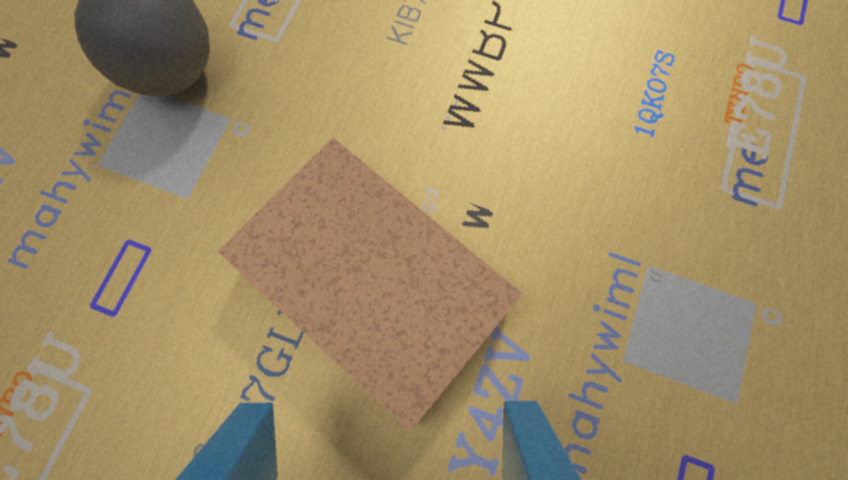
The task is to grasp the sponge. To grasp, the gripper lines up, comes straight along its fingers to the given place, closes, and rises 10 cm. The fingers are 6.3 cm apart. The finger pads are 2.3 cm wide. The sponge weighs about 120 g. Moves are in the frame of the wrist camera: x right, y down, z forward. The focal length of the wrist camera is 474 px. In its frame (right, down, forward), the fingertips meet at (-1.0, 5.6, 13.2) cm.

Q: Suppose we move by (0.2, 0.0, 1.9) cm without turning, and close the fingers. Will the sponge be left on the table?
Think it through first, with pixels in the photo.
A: Open fingertips: (299, 414) and (497, 413)
Their height above the table: 3.2 cm
Way in: clear.
Between the pads: nothing. They close 0.4 cm short of it.
Answer: Yes.

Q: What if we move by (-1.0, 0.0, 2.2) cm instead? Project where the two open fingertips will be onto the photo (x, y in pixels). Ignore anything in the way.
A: (266, 411) and (460, 410)

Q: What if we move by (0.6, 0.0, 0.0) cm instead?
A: (297, 440) and (524, 439)

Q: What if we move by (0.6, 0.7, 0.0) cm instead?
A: (296, 465) and (523, 464)

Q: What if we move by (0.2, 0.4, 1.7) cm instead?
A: (300, 428) and (500, 427)
